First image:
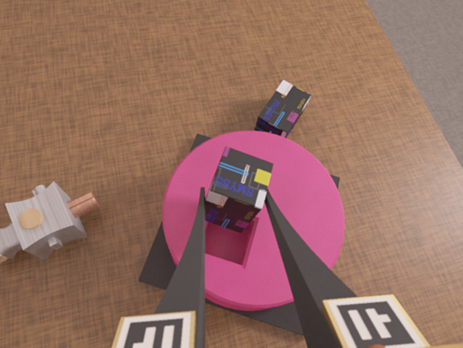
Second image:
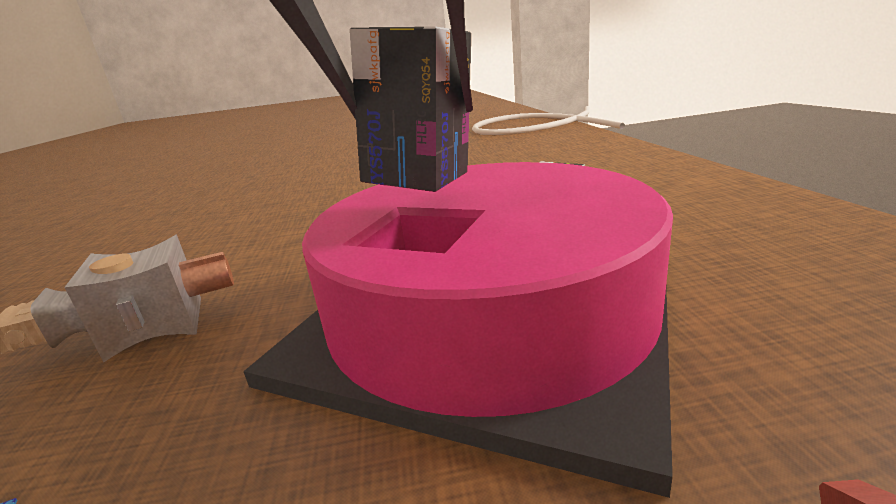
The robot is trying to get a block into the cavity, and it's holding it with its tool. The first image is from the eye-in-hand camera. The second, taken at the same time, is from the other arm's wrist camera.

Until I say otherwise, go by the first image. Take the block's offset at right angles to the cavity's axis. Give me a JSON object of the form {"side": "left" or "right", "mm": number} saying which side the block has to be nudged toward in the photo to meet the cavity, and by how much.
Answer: {"side": "right", "mm": 4.4}
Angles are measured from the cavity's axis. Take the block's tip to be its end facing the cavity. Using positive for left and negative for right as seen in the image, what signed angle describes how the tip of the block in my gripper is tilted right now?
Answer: 6°
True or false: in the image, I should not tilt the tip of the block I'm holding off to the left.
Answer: True
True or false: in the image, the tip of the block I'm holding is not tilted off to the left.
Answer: False
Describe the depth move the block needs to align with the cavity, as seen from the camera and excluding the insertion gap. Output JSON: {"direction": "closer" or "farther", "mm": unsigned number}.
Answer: {"direction": "closer", "mm": 12.6}
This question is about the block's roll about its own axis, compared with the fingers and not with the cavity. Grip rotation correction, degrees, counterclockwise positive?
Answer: +21°
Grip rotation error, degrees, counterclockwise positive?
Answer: -21°
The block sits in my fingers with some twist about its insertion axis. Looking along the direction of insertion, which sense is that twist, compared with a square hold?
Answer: Clockwise
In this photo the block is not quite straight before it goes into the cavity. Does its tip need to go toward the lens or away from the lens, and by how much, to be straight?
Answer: Away from the lens, 3°
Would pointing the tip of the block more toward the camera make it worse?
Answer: Yes
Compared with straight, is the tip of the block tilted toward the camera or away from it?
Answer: The tip is tilted 3° toward the camera.
